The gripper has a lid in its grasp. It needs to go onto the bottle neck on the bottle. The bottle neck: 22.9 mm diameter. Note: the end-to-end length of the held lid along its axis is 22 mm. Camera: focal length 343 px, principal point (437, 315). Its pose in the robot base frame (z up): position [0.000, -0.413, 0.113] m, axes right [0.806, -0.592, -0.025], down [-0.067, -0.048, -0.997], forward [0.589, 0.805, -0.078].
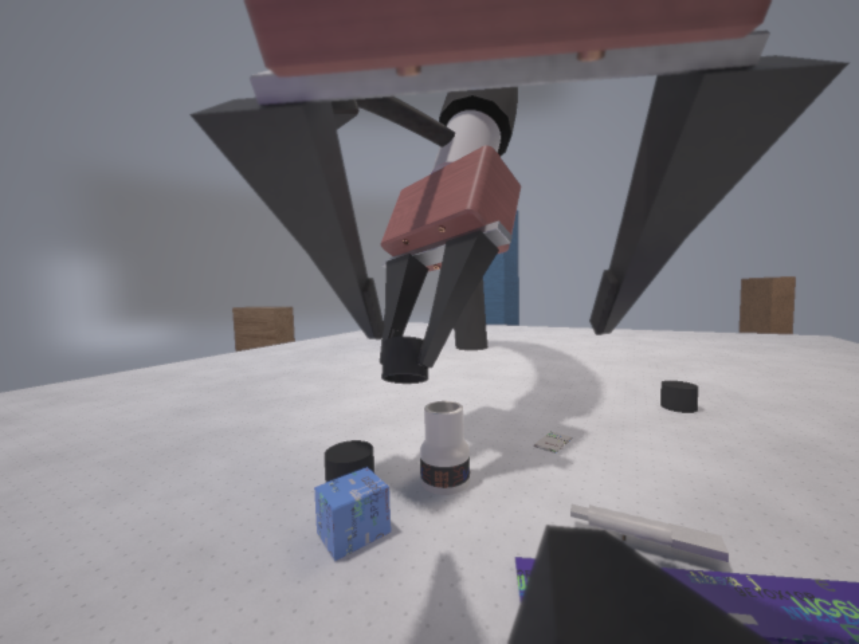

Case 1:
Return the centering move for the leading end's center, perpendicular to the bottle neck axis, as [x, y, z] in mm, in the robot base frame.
[16.6, -14.4, 0.0]
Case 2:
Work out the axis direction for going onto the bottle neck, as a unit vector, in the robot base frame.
[0.00, 0.00, -1.00]
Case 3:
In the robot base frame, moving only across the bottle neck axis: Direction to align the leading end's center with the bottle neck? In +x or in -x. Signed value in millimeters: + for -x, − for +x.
-16.6
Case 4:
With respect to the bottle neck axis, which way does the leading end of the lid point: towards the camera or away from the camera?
Towards
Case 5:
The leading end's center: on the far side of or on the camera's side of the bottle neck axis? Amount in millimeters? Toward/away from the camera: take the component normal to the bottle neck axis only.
Unclear from this view: probably between 1.0 mm to the camera's side and 9.0 mm to the far side. A closer look or another angle would help.
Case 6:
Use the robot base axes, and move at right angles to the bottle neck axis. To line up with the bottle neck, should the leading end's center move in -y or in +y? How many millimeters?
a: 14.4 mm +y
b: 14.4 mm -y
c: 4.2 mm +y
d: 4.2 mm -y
b
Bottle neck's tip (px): (443, 406)
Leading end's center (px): (405, 379)
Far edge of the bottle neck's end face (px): (442, 400)
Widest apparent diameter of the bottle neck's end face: 38 px
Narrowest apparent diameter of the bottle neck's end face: 13 px
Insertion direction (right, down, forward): [0.03, 1.00, 0.08]
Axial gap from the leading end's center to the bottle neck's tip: 16.5 mm
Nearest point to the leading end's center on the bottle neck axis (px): (442, 379)
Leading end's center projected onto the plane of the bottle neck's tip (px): (406, 406)
